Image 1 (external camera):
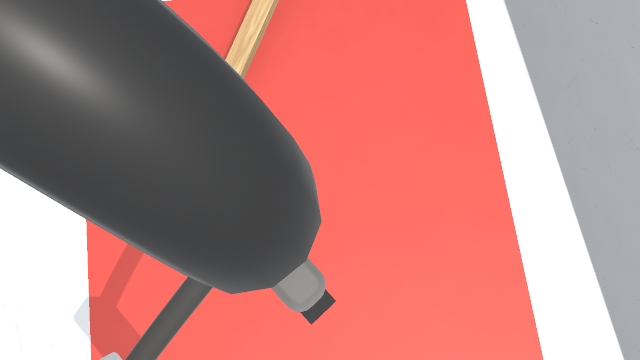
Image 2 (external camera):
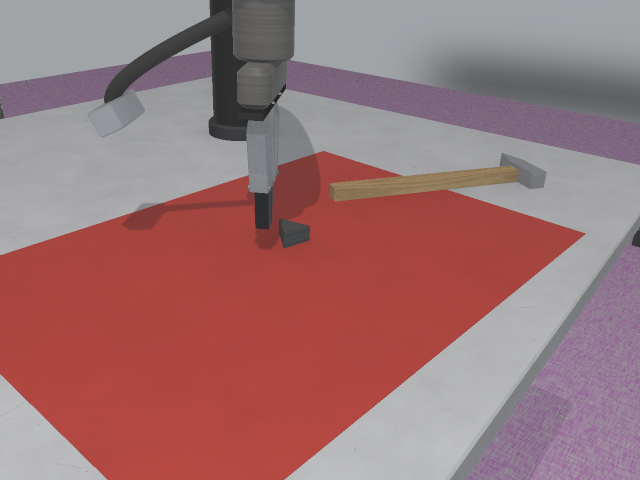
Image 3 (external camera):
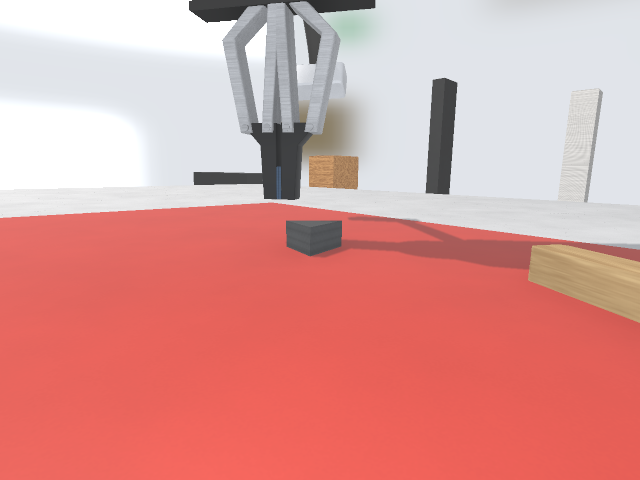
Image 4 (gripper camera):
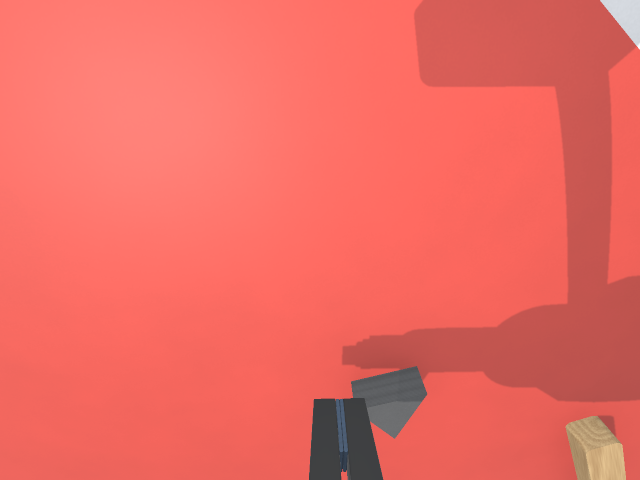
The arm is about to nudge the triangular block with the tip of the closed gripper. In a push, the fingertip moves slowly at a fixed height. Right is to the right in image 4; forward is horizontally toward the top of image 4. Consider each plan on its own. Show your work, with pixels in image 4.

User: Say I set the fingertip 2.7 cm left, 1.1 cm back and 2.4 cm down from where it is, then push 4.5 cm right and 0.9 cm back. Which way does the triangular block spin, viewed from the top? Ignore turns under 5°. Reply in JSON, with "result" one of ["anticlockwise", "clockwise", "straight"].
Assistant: Center of mass: (388, 400)
Path: (282, 381) to (370, 392)
The line of the push goes through the center of mass.
That leaves almost no lever to turn it.
Answer: {"result": "straight"}

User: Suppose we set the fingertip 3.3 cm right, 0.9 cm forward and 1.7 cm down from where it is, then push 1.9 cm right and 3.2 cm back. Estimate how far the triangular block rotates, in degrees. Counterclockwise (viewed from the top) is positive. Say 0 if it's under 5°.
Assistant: Center of mass: (388, 400)
Path: (407, 361) to (438, 407)
Looking along the push, its line passes 2.1 cm left of the center of mass.
Pushing on the left turns it clockwise.
Answer: -58

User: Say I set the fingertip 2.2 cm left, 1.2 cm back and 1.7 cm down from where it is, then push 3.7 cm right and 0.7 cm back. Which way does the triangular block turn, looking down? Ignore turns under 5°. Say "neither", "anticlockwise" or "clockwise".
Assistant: Center of mass: (388, 400)
Path: (290, 394) to (364, 403)
The line of the push goes through the center of mass.
That leaves almost no lever to turn it.
Answer: neither

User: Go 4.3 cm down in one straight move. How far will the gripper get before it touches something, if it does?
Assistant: Path of the gripper's tip: (338, 408) to (333, 337)
Height above the table: 2.9 cm to -1.4 cm
After 2.9 cm, a finger hits the table at (337, 346).
Answer: About 2.9 cm

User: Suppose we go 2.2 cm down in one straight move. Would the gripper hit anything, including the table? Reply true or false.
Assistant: Path of the gripper's tip: (338, 408) to (335, 367)
Height above the table: 2.9 cm to 0.7 cm
Nothing is in the way.
Answer: false
